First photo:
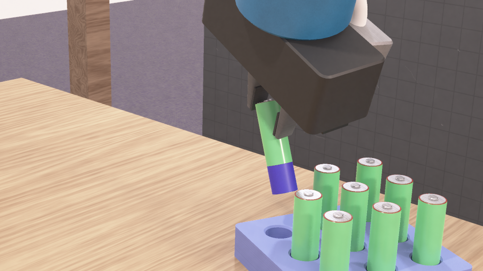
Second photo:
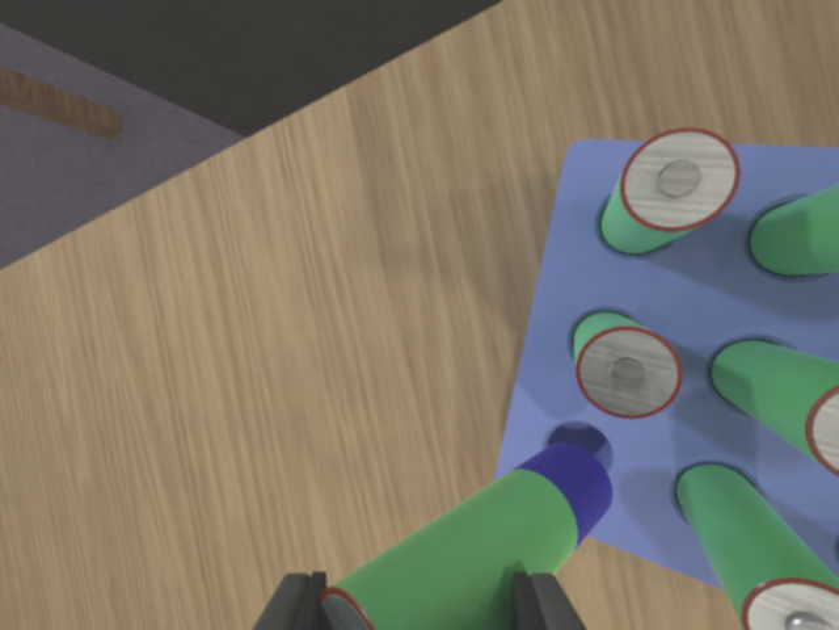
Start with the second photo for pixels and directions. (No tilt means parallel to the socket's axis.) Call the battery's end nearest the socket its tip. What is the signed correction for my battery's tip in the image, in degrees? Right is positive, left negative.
-22°

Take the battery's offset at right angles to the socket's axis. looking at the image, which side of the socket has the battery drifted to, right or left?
left

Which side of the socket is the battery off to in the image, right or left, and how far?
Left, 1.7 mm

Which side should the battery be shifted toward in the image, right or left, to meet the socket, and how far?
Right, 1.7 mm

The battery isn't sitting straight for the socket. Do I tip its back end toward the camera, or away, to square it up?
Away

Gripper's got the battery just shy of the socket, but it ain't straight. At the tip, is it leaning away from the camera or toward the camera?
Away

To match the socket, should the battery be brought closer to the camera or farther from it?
Farther
